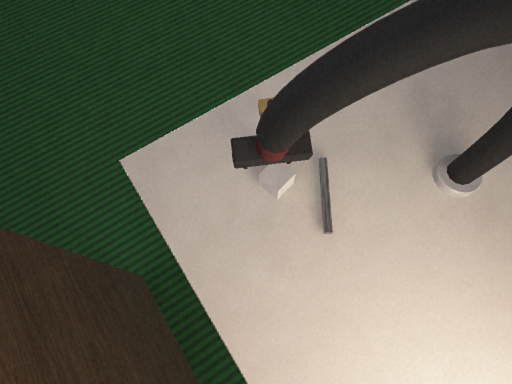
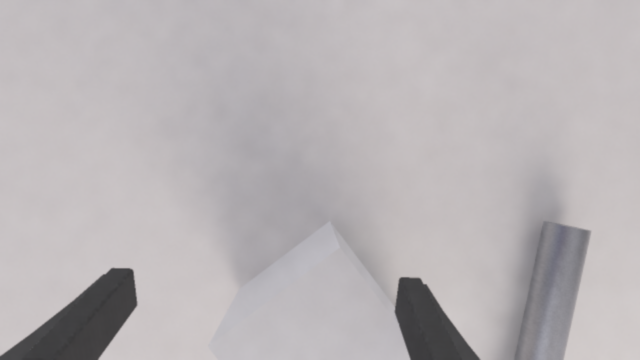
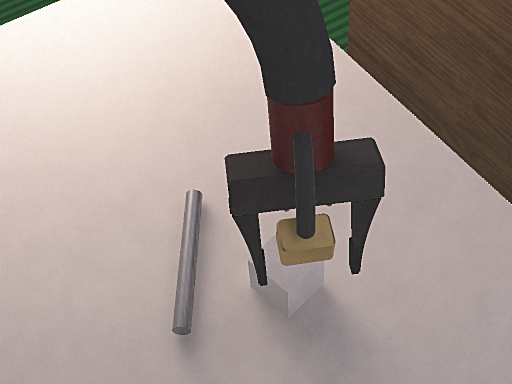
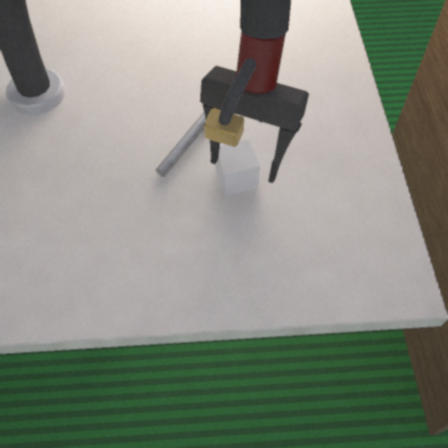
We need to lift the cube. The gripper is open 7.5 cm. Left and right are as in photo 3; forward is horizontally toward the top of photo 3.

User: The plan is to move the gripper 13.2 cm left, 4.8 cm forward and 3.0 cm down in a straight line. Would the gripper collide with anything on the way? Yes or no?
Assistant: Yes
